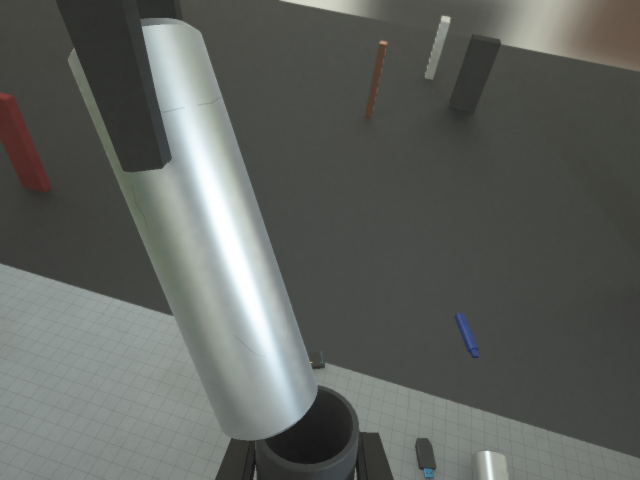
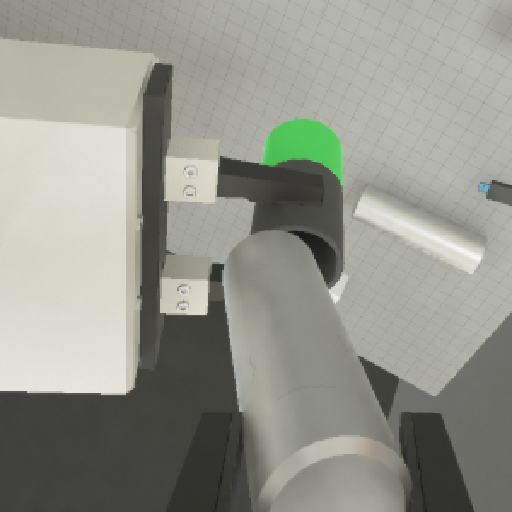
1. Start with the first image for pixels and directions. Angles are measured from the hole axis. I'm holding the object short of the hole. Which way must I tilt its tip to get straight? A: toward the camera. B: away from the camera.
B
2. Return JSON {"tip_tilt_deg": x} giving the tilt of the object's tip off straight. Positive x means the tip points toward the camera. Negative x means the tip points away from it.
{"tip_tilt_deg": 11}
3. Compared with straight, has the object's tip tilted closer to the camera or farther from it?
Closer to the camera.
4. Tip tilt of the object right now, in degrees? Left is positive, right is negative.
-17°
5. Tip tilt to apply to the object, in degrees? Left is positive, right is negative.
+17°
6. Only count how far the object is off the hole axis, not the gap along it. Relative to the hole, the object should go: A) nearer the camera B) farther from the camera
B
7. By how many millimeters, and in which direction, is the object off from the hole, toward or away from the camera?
8 mm toward the camera
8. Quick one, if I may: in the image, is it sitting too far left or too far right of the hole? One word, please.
left
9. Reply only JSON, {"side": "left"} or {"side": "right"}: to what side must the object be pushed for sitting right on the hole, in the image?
{"side": "right"}
